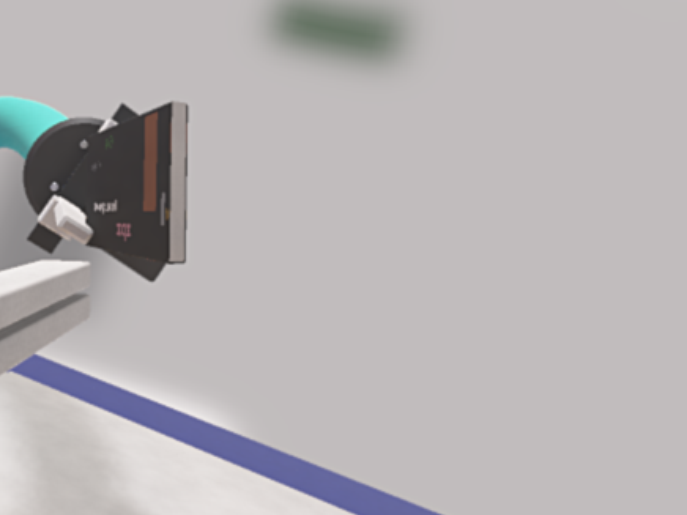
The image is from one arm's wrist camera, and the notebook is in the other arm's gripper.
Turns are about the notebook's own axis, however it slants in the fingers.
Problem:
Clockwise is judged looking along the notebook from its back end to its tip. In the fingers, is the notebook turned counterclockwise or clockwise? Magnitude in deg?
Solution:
Clockwise, 31°
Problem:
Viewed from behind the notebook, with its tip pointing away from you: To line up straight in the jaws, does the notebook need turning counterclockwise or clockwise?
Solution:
Counterclockwise
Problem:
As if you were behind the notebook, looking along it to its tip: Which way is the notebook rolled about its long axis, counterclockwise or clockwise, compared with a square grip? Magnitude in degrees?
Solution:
Clockwise, 31°
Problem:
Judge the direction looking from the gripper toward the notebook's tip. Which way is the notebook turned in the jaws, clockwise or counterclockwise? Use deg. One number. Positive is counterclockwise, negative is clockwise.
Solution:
-31
